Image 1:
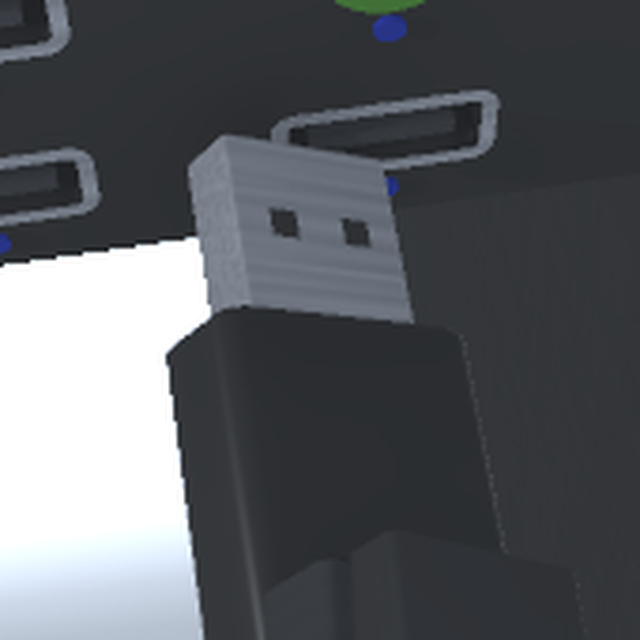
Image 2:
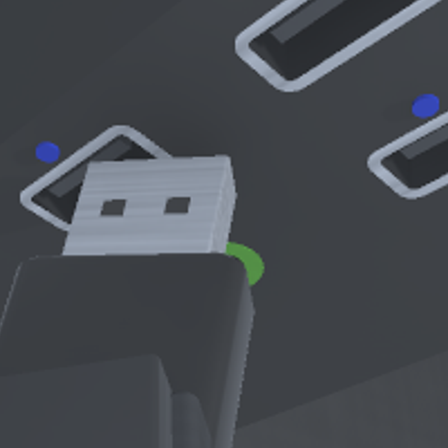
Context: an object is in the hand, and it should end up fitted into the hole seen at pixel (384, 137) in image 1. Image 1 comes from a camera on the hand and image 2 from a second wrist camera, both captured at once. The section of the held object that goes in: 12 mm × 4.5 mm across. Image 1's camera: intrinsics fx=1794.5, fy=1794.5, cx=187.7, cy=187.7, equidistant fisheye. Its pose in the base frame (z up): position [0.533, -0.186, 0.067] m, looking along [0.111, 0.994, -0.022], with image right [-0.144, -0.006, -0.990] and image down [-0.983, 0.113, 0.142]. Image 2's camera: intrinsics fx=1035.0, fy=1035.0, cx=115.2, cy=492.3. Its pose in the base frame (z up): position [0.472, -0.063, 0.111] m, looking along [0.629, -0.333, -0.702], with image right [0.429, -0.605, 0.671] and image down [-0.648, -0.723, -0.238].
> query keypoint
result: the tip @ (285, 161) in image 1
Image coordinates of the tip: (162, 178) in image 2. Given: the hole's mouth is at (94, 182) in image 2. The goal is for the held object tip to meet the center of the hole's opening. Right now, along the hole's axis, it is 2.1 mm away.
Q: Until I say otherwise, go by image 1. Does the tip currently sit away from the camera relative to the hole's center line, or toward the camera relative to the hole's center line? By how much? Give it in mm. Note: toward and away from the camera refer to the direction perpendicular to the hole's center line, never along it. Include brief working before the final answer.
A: Image 1: tip at (285, 161), hole at (384, 137)
Image 2: tip at (162, 178), hole at (94, 182)
Let g be the gap along the axis, d the offset away from image 1's camera, and s the offset to the right in image 1
s ≈ -6.4 mm
In image 1 it looks 0.0 mm out along the axis: 0.82 g + 0.58 d + 0.02 s = 0.0
In image 2 it looks 5.6 mm across the axis (right is positive): -0.87 d - 0.49 s = 5.6
Solving: g = 2.2 mm, d = -2.8 mm
Final answer: 2.8 mm toward

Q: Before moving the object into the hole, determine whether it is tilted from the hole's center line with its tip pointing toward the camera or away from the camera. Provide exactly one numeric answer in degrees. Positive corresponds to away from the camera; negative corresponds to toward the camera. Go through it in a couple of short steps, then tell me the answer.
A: If it were straight, the object would be seen about 55° from end-on
It's seen about 64° from end-on
Its rear end leans 64 - 55 = 9° away from the camera, so its tip points toward the camera
Final answer: -9

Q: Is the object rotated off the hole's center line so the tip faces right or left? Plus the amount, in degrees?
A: 2 deg right

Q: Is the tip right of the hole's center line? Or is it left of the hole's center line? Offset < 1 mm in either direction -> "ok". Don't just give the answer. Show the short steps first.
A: Tip at (285, 161), hole at (384, 137)
Gap along the axis ≈ 2.1 mm
Pushed straight in, it lands at (280, 134)
Its miss has a component of 101.4 px left
Scale that way ≈ 15.74 px/mm
Offset = 101.4 / 15.74 = 6.4 mm
Final answer: left

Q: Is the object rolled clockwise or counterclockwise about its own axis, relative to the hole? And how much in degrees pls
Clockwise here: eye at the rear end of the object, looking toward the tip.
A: 33 deg clockwise

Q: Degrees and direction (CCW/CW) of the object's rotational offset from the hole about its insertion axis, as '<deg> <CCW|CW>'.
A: 33 CW
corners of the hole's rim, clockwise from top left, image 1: (286, 127), (483, 99), (478, 147), (288, 174)
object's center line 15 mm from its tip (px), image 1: (324, 386)
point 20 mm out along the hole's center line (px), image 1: (449, 410)
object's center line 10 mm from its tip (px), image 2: (141, 267)
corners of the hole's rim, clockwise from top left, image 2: (27, 199), (122, 131), (166, 164), (71, 226)
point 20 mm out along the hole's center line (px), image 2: (71, 380)
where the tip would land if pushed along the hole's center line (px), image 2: (164, 158)
